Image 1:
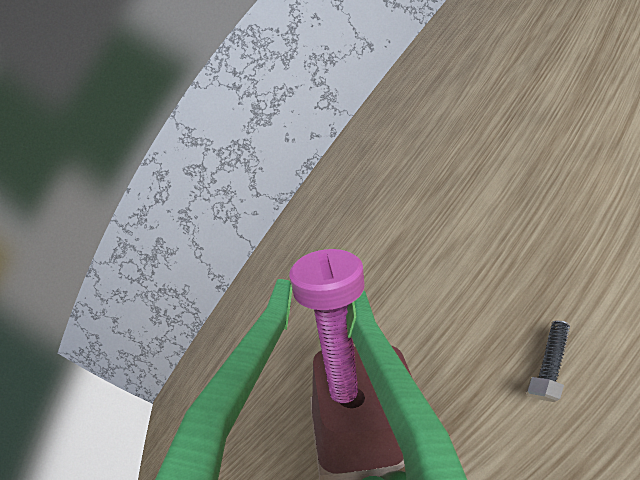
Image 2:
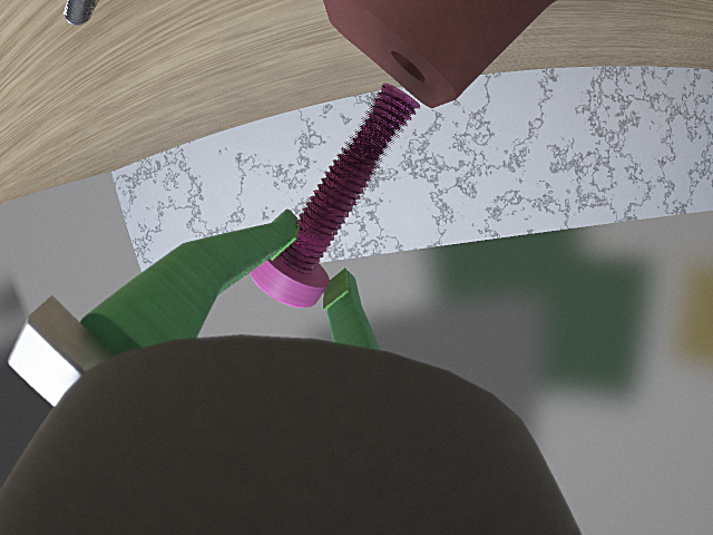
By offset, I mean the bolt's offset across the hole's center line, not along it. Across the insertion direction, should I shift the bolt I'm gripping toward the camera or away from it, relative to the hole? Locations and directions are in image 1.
I should shift it away from the camera.
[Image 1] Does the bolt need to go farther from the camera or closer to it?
Farther from the camera, by 4.6 mm.
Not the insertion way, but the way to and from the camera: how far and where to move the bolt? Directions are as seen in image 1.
4.6 mm farther from the camera
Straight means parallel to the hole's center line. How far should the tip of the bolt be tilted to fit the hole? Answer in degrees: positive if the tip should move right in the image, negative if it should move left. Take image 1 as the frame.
-9°
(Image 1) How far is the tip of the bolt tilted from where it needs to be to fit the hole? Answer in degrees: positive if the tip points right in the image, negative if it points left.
+9°
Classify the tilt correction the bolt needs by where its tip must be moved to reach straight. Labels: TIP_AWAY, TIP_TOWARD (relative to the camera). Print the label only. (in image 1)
TIP_TOWARD
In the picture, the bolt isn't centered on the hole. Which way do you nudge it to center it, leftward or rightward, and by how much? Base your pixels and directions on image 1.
Rightward, 4.1 mm
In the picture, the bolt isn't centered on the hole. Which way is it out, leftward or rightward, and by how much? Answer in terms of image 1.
Leftward, 4.1 mm
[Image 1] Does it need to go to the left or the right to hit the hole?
right
